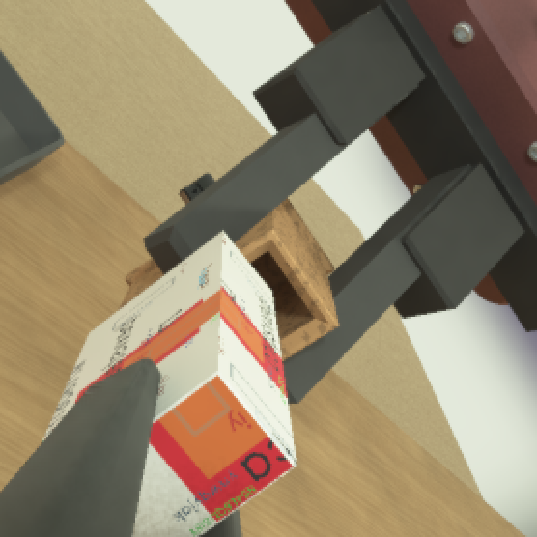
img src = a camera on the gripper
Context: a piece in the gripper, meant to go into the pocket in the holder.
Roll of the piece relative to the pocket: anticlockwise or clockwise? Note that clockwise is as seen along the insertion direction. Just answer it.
Anticlockwise
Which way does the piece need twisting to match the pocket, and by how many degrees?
Clockwise, 4°
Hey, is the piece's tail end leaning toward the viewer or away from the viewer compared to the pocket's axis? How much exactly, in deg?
0°
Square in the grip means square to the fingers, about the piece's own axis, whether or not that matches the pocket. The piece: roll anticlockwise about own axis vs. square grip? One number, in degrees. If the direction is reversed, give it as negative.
+9
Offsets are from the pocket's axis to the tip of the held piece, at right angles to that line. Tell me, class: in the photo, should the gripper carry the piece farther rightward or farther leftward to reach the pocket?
It should carry it farther rightward.
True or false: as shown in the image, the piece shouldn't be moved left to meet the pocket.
True
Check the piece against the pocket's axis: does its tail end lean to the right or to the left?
Right
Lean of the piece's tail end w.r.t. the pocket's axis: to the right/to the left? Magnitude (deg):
Right, 2°
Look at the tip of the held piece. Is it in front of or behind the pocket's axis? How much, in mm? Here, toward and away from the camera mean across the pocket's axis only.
In front, 5 mm
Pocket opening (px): (220,333)
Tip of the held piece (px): (180,311)
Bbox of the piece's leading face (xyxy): [89, 230, 271, 391]
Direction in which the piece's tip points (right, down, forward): [-0.02, -0.18, 0.98]
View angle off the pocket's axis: 18°
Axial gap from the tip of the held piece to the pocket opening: 7 mm
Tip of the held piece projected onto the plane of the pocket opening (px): (183,301)
